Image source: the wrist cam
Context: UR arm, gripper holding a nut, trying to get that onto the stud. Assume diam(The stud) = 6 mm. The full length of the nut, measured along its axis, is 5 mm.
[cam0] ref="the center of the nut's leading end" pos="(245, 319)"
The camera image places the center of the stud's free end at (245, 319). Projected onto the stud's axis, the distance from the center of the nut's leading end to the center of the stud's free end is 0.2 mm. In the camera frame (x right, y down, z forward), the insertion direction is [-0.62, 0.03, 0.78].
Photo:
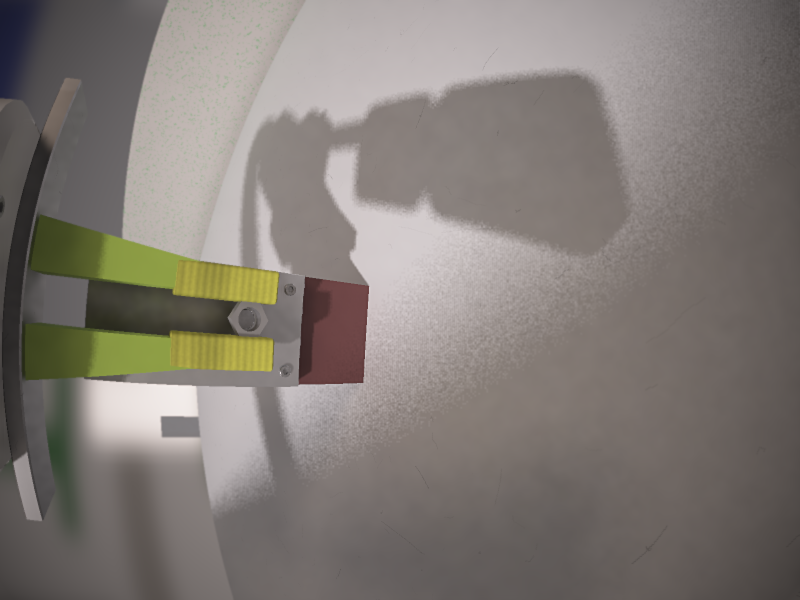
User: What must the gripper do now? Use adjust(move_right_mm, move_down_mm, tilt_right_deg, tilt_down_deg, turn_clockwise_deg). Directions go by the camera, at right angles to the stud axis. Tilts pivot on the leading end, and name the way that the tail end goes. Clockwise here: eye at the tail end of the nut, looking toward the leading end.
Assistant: adjust(0.0, 0.0, 0, 1, 0)
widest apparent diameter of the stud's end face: 20 px
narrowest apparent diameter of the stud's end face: 18 px
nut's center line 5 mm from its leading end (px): (249, 319)
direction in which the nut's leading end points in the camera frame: [-0.62, 0.04, 0.78]
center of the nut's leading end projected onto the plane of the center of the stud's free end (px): (245, 319)
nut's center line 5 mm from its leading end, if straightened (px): (249, 319)
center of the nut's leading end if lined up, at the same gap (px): (245, 319)
